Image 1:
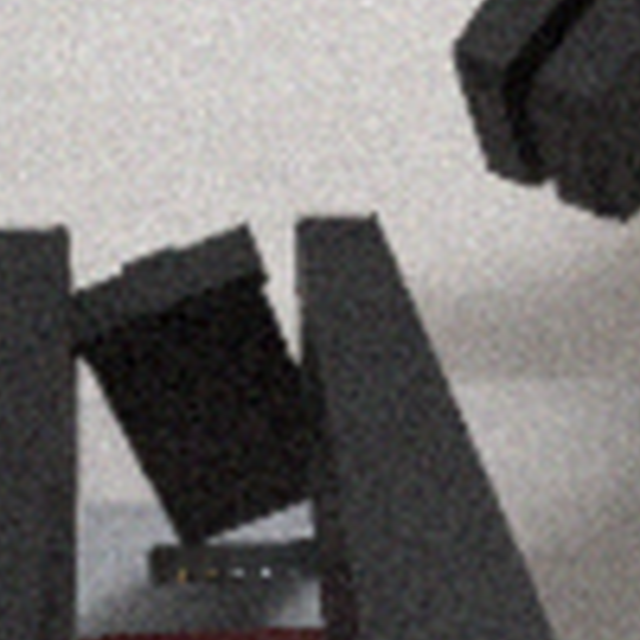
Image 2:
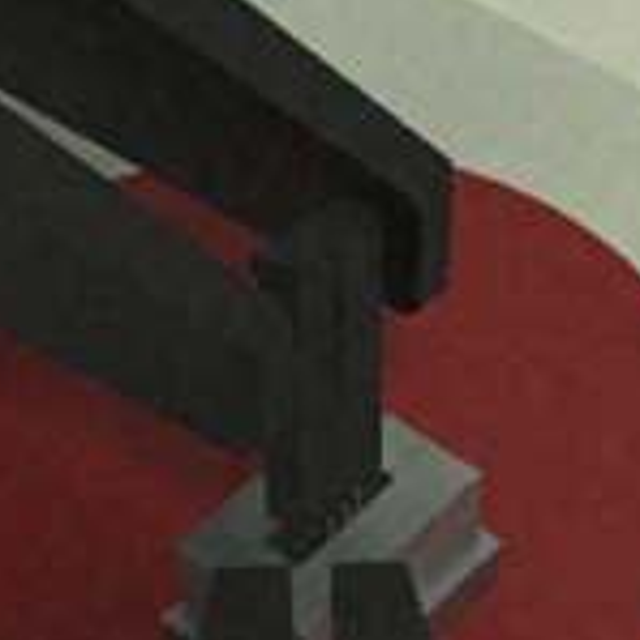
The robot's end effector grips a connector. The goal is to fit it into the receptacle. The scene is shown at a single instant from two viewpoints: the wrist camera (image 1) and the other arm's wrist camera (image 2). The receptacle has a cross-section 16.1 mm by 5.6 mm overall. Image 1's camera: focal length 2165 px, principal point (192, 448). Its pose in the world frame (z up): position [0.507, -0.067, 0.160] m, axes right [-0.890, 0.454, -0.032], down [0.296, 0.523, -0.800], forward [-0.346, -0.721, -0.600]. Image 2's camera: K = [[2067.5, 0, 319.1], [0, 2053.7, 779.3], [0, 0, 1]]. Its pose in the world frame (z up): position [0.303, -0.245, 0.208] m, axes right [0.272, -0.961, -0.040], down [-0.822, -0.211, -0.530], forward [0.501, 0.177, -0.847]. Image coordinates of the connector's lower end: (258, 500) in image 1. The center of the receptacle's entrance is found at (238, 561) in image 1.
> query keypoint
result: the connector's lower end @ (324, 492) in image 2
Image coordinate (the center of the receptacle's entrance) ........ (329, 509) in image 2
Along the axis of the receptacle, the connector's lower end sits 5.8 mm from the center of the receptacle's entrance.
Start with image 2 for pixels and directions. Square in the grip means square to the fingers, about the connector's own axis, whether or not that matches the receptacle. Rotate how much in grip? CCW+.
-11.9°
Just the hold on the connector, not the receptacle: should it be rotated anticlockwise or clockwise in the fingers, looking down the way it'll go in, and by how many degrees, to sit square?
Clockwise, 11.9°
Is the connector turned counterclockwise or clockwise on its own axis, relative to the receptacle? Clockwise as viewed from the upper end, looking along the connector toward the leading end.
counterclockwise
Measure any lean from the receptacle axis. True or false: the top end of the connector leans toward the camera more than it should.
False
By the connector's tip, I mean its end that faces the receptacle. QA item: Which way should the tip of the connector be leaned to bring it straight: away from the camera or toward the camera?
The tip should be leaned 20.2° away from the camera.
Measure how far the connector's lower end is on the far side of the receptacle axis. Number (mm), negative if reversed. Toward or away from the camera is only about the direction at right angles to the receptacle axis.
-2.4
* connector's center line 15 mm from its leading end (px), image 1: (208, 393)
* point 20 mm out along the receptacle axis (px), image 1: (233, 379)
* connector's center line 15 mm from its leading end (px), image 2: (323, 362)
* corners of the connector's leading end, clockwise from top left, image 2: (264, 518), (343, 455), (382, 467), (305, 531)
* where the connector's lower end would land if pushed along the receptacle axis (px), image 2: (326, 527)
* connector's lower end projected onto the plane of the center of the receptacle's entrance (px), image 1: (258, 550)
